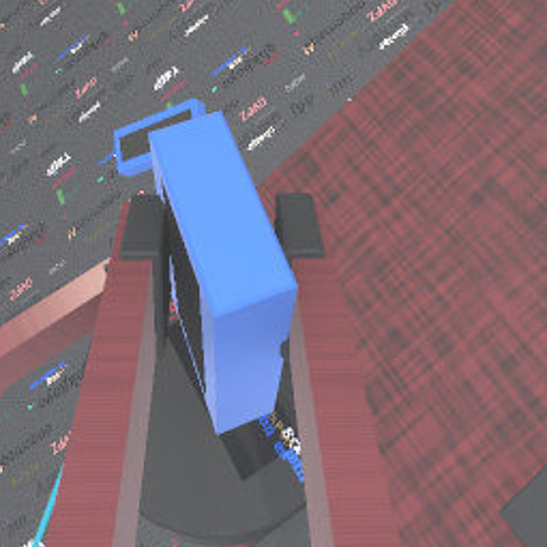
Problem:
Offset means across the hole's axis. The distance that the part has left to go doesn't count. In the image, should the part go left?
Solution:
No
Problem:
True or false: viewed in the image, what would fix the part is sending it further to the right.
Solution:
True
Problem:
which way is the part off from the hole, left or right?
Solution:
left
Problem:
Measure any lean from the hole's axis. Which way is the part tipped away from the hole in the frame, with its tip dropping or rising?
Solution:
dropping
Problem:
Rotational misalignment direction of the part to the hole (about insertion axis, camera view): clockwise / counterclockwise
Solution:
clockwise
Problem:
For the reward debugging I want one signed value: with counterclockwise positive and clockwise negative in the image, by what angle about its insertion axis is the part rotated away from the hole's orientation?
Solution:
-10°
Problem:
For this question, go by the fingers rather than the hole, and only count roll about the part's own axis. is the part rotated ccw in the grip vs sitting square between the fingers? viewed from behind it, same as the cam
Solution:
yes
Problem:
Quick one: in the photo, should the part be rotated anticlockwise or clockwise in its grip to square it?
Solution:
It should be rotated clockwise in its grip.
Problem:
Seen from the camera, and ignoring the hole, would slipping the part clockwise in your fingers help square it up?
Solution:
Yes
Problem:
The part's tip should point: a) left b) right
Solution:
b
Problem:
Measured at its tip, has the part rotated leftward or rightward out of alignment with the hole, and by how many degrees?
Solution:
Leftward, 4°
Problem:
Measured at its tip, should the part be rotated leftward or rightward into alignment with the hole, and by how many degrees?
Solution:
Rightward, 4°
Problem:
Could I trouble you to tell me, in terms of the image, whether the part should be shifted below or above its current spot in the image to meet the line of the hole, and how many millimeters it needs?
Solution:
Below, 6 mm
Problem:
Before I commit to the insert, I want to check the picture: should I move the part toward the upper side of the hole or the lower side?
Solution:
Move it toward the lower side in the picture.
